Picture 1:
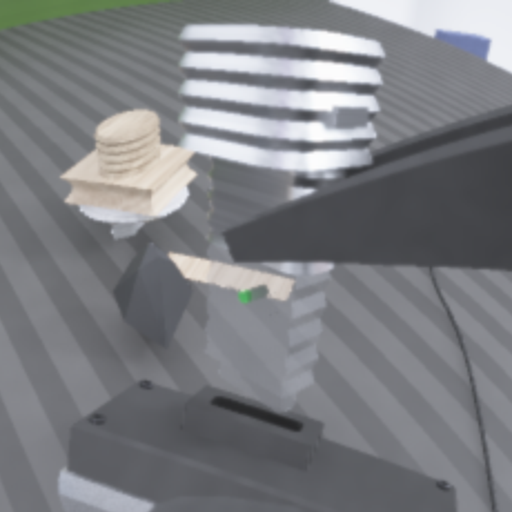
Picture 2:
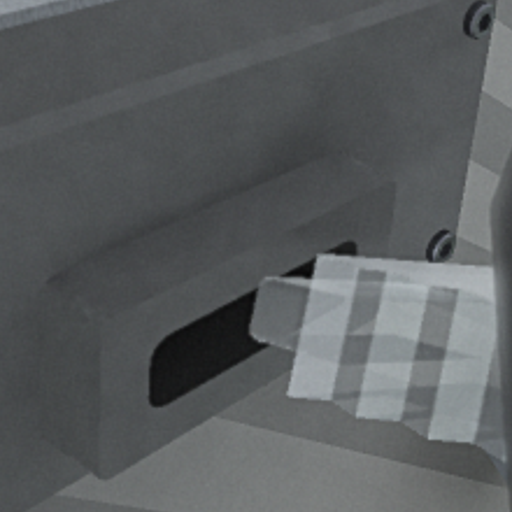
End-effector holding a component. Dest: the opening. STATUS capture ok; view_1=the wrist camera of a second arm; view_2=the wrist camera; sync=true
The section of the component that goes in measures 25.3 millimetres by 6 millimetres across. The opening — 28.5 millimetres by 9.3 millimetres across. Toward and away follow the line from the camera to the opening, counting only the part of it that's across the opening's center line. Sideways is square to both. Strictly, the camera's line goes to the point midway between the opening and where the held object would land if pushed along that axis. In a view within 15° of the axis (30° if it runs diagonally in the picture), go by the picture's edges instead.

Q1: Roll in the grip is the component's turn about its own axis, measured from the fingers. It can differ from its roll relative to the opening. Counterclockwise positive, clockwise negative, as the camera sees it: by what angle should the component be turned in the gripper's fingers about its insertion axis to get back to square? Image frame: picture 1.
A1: 27°
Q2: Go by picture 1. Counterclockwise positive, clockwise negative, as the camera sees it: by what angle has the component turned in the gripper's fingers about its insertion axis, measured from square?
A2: -27°
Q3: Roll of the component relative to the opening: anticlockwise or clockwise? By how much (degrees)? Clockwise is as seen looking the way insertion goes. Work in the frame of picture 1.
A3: Clockwise, 27°
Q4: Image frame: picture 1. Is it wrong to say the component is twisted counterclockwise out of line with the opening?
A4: Yes
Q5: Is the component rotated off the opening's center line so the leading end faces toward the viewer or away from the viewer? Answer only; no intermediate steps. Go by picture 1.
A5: Away
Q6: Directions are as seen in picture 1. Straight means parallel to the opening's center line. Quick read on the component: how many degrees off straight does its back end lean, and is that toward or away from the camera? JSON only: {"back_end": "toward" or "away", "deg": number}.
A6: {"back_end": "toward", "deg": 14}
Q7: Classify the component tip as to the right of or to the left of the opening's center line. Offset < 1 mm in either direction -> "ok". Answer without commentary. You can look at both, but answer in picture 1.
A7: Left
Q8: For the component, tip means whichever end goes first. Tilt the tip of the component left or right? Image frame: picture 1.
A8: Left
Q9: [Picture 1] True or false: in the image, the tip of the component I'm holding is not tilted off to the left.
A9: True
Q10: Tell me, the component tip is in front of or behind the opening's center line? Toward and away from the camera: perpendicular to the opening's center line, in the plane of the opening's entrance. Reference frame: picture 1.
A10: In front
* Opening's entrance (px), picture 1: [257, 413]
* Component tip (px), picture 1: [255, 390]
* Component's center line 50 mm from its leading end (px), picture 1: [270, 221]
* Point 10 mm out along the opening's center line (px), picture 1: [264, 382]
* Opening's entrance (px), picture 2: [260, 319]
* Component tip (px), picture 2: [335, 307]
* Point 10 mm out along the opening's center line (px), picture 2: [330, 363]
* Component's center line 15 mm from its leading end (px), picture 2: [457, 339]
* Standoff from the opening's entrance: 8.9 mm
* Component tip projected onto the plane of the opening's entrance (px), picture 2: [272, 269]
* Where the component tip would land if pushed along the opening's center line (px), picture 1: [248, 418]
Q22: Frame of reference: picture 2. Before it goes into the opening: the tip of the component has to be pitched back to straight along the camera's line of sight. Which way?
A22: Toward the lens
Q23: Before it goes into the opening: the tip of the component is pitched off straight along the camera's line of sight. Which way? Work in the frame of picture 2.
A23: Away from the lens
